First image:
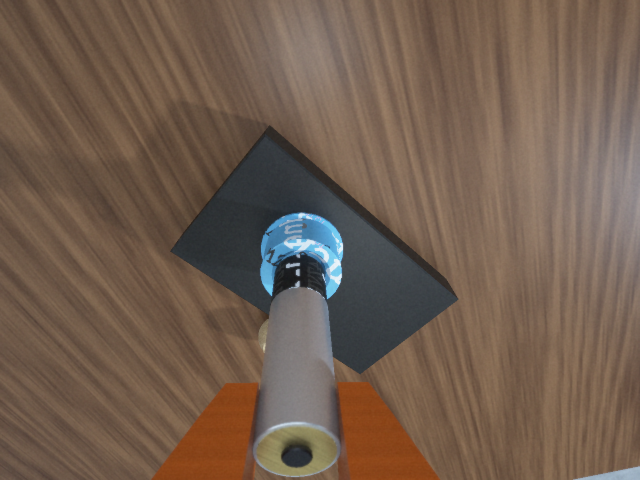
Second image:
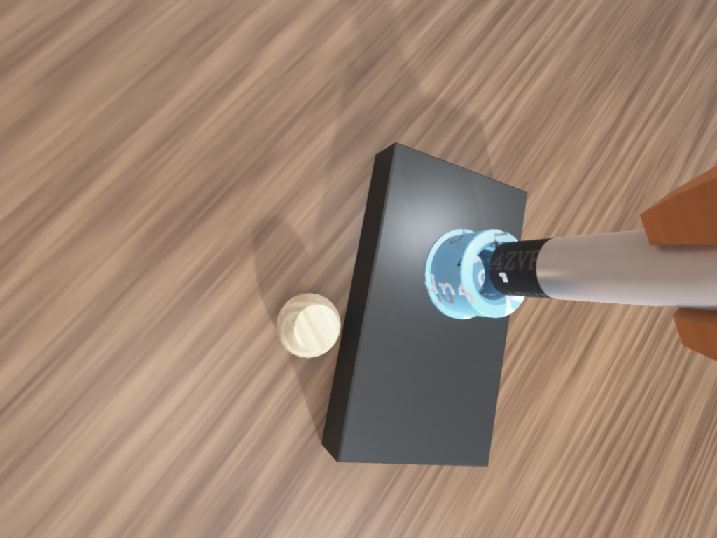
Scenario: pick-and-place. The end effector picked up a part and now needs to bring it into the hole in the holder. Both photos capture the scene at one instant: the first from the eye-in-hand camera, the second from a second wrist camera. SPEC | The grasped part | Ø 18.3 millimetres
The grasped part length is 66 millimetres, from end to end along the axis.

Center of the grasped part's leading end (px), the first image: (299, 275)
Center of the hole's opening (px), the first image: (301, 275)
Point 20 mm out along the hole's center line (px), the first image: (299, 309)
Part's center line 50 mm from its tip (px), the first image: (297, 390)
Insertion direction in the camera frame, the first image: [-0.02, -0.47, 0.88]
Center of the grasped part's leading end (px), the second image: (508, 268)
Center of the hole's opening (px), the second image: (497, 273)
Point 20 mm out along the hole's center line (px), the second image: (544, 272)
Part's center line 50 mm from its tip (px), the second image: (669, 267)
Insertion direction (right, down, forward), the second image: [-0.40, 0.02, 0.92]
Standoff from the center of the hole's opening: 4 mm
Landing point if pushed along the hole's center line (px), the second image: (501, 269)
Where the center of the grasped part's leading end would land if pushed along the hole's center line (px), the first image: (300, 270)

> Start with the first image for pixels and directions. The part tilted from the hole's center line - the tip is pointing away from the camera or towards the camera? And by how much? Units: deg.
Away, 0.1 degrees

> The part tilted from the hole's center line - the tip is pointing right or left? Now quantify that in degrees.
Left, 1.1 degrees

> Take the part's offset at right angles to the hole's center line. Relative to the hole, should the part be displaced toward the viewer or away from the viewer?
Away from the viewer

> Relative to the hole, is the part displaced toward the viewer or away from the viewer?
Toward the viewer

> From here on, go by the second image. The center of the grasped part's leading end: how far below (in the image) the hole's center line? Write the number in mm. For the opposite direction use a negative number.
-1

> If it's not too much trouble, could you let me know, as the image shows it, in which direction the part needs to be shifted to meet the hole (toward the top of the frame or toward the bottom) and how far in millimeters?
Toward the bottom of the frame, 1 mm
